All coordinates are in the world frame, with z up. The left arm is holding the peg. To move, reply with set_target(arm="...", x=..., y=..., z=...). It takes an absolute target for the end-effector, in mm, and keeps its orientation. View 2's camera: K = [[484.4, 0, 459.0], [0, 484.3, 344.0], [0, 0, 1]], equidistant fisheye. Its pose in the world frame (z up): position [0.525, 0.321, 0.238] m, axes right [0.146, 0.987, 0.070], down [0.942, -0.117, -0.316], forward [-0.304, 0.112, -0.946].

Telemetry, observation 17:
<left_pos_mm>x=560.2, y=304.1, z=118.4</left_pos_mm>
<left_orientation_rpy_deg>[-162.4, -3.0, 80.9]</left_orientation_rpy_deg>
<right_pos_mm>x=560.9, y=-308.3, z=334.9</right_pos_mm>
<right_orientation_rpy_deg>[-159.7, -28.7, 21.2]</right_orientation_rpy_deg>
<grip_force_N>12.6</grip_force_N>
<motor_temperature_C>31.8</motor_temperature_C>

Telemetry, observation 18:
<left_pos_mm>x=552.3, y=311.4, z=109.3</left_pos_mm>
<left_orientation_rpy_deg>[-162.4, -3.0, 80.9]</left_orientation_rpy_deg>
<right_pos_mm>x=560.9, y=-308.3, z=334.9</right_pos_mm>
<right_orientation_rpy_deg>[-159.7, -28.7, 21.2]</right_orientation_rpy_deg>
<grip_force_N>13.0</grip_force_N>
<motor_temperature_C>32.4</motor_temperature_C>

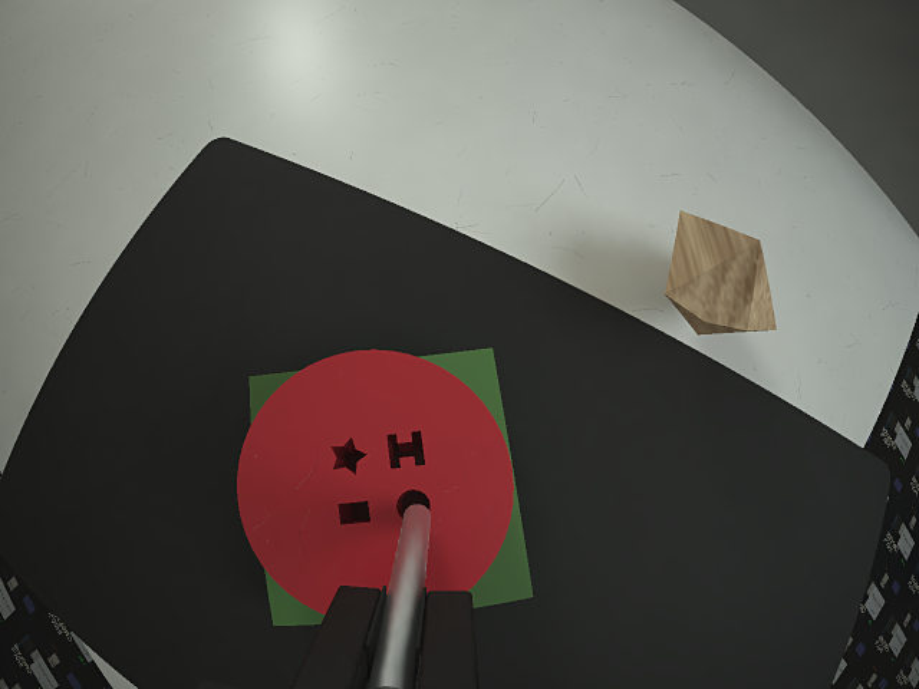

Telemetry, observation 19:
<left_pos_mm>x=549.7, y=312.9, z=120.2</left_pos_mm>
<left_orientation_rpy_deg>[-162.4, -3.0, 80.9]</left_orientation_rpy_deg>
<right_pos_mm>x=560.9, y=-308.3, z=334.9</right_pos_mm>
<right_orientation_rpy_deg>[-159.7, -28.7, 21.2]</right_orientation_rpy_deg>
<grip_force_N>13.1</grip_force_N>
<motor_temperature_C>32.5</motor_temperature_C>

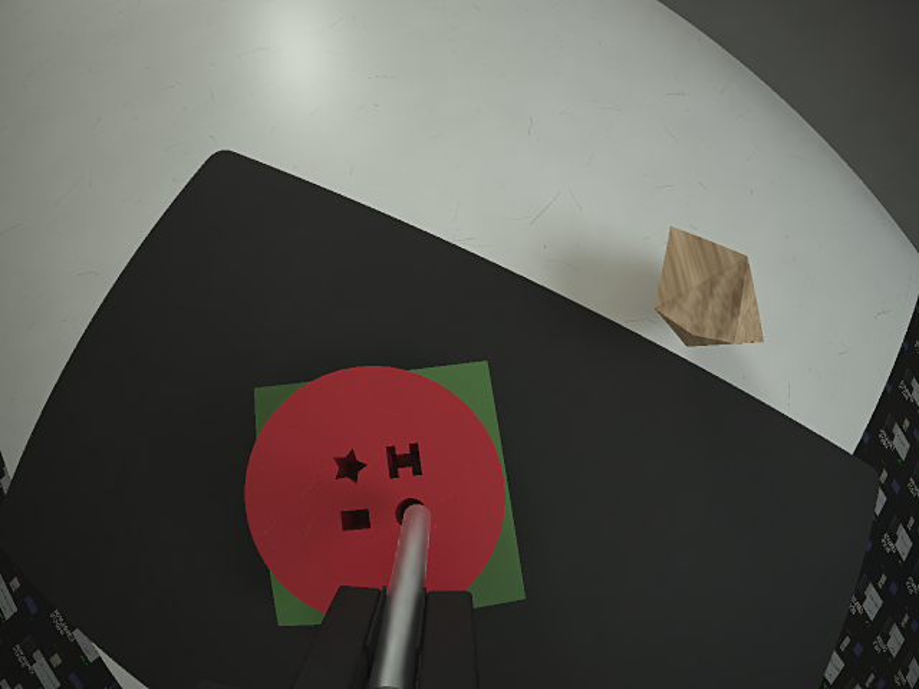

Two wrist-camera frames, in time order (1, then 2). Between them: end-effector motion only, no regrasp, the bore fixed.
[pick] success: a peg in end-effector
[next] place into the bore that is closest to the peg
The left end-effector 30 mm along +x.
set_target(arm="left", x=579.7, y=312.9, z=120.2)
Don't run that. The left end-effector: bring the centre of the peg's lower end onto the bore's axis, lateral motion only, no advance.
set_target(arm="left", x=549.2, y=310.4, z=120.2)
